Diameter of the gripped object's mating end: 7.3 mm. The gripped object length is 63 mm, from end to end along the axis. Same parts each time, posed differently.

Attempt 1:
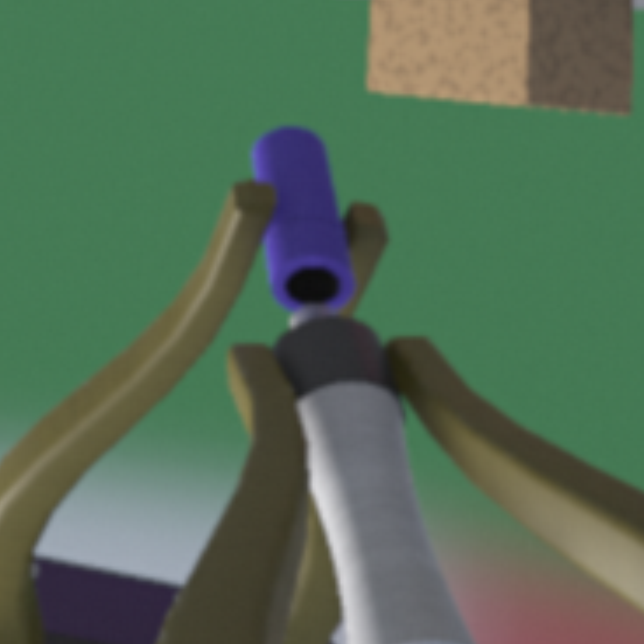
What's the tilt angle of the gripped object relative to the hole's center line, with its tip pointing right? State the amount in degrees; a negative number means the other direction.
-5
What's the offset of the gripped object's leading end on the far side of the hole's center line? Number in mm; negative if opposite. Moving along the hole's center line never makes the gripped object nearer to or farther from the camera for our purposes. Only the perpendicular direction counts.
2.7

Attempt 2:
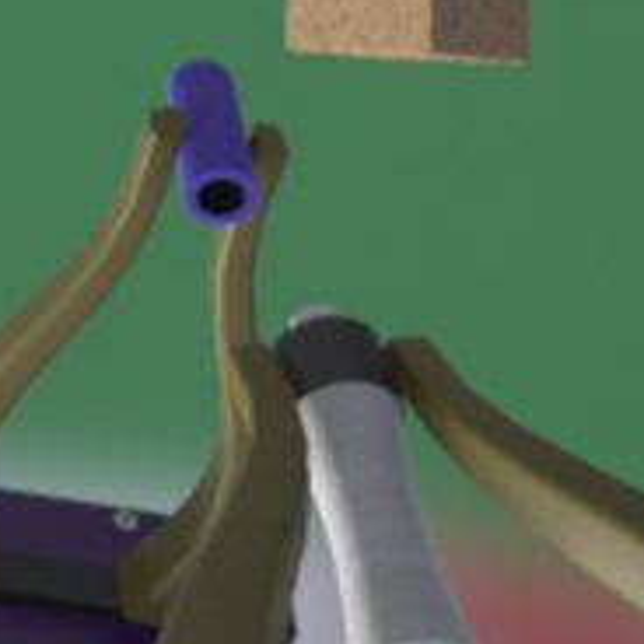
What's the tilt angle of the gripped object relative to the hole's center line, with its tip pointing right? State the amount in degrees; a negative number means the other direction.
-2

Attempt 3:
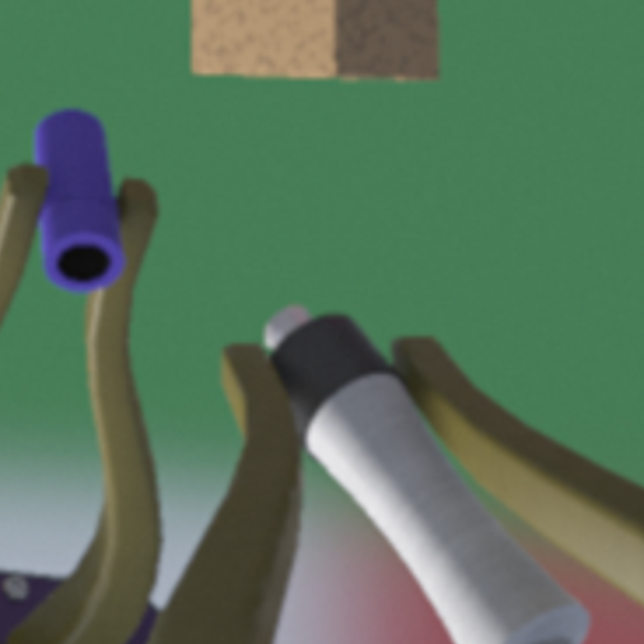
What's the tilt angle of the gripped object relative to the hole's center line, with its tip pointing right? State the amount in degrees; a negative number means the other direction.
-20
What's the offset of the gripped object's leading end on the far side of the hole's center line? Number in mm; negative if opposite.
8.1

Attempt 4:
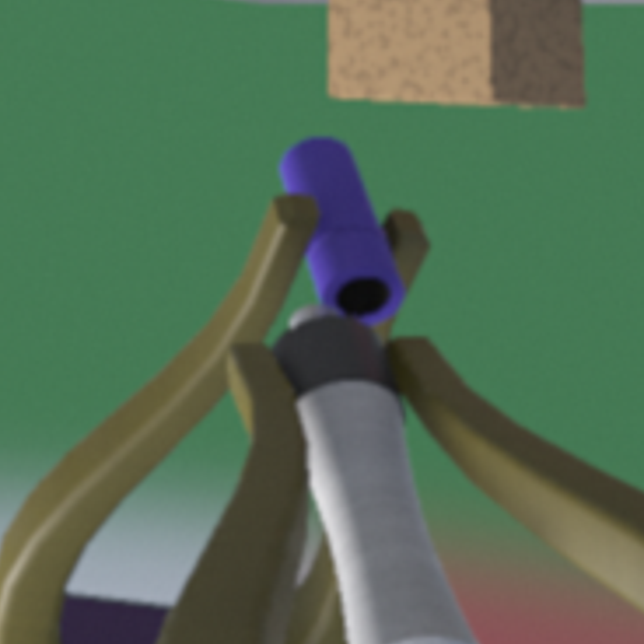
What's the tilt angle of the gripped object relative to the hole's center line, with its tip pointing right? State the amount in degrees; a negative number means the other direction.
0
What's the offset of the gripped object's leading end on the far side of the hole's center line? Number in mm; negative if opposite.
0.1
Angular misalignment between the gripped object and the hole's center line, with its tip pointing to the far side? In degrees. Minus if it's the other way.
0

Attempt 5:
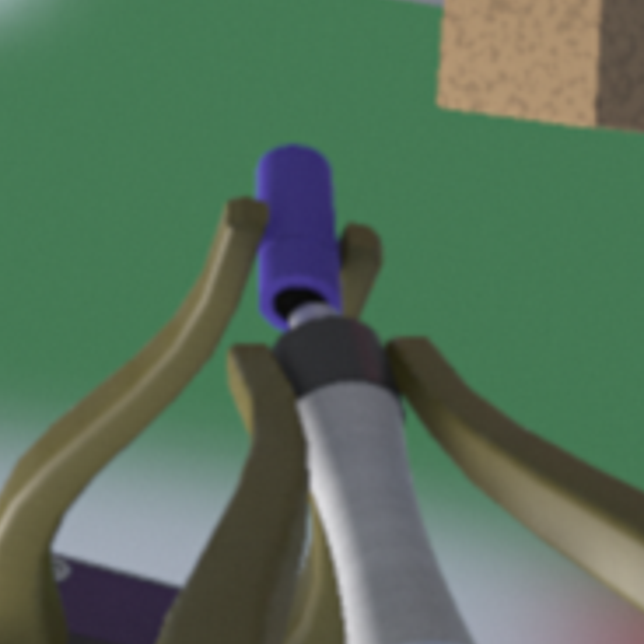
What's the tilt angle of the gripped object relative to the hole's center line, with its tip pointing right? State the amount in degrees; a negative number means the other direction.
-11

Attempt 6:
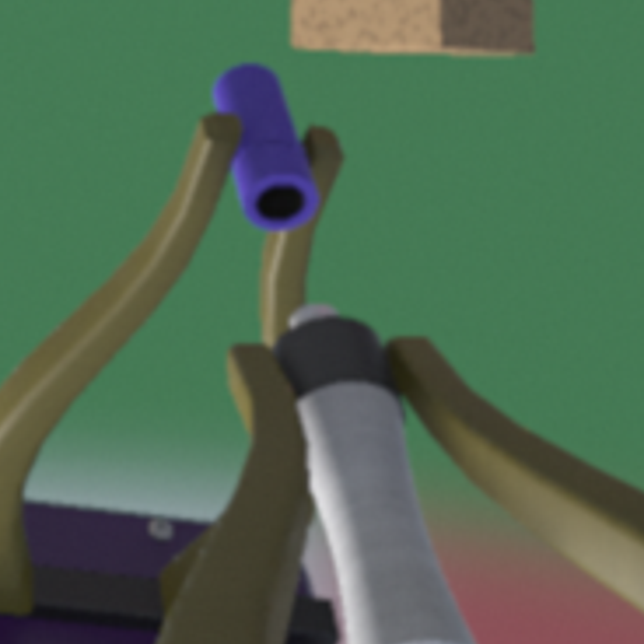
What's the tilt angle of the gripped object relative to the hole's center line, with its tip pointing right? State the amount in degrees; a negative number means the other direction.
0
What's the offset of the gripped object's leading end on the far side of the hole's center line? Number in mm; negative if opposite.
0.0
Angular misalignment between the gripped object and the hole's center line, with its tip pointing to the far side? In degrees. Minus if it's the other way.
0

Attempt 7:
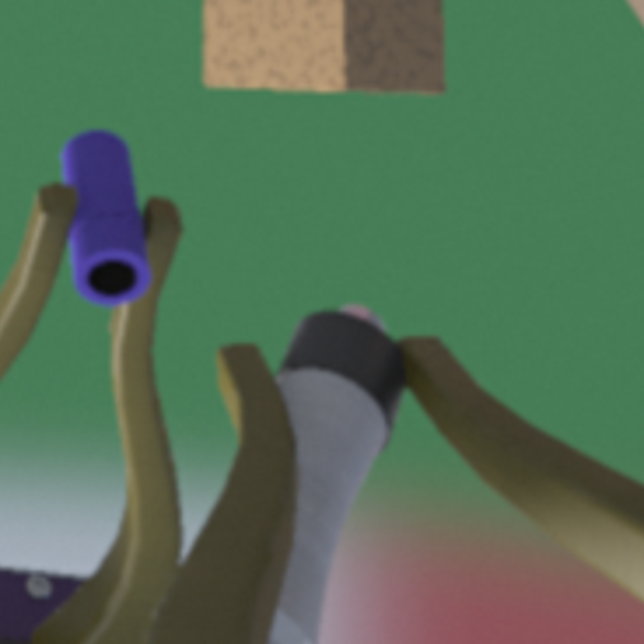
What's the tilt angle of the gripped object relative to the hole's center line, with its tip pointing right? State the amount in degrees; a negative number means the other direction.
28

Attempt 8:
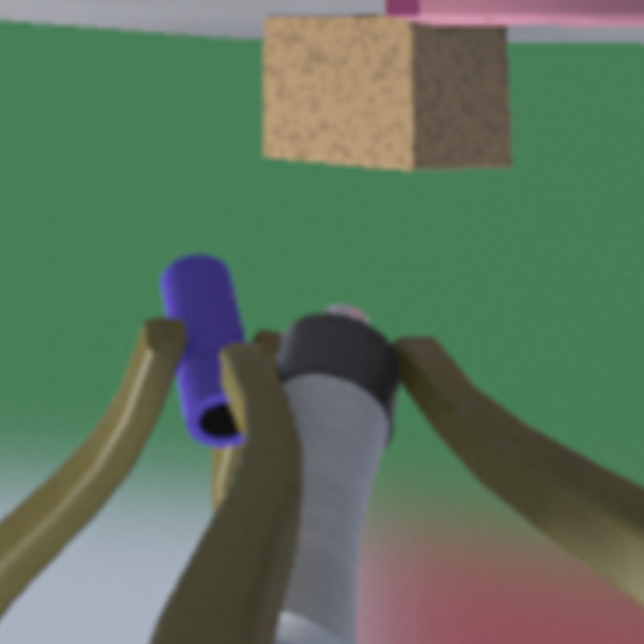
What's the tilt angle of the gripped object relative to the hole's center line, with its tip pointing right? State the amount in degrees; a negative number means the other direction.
20
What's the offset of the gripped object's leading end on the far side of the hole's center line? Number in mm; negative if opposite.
-16.7
